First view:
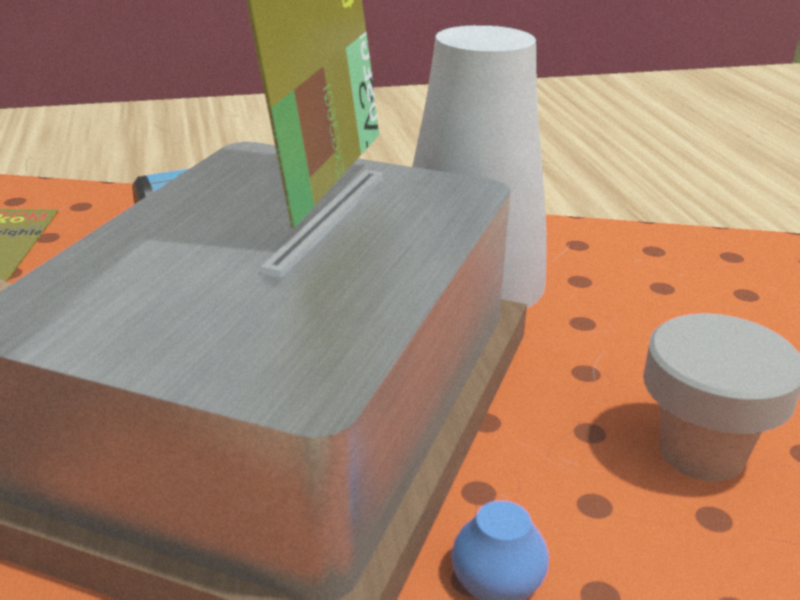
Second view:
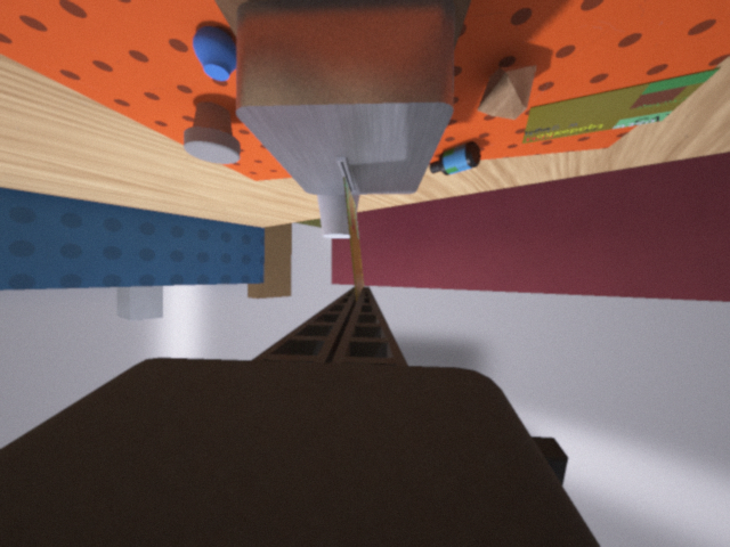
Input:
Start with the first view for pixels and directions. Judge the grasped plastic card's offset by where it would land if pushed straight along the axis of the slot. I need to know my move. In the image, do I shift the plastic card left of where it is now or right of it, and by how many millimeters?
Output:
Left of it, 2.9 mm
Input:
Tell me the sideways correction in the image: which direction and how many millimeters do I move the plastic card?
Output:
Left, 2.9 mm
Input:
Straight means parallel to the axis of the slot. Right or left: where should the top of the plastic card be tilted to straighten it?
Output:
right
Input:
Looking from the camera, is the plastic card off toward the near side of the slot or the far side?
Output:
Far side
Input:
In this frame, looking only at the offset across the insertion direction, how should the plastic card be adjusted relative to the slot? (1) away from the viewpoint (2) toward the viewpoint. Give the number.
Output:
2
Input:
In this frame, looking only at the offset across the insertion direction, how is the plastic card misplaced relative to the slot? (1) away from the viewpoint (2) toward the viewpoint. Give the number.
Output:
1
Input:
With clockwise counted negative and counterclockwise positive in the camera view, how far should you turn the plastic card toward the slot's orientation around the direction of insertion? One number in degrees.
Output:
-2°
